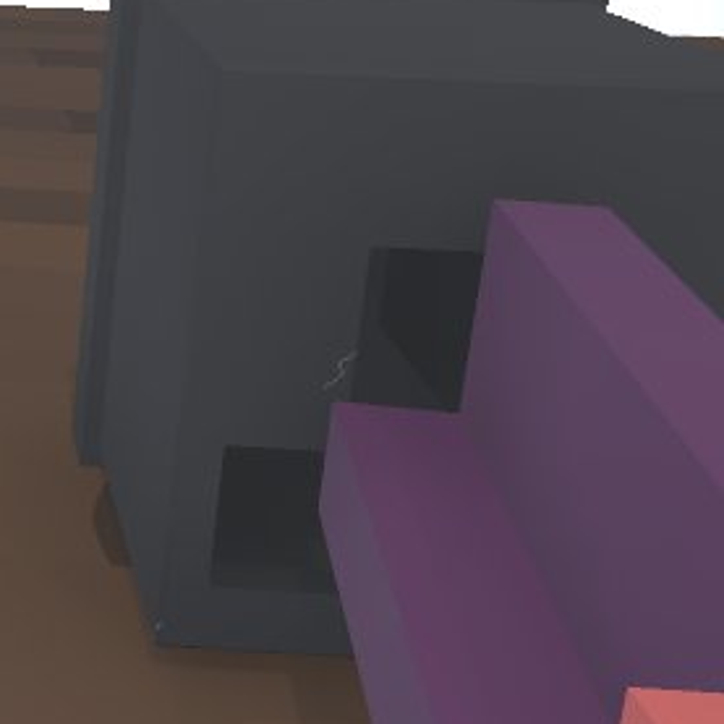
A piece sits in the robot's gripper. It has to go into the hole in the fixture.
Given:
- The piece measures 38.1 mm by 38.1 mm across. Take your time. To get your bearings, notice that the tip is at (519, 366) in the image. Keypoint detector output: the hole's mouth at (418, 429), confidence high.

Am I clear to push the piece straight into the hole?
Not yet. Swing the piece's tail end 7.1 degrees right, pivoting on its tip. Move the piece 8.5 mm left and 9.6 mm down in the image. Then slide it straight in.
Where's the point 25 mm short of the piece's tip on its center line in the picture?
(578, 463)
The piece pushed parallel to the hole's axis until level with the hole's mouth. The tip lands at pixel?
(505, 353)
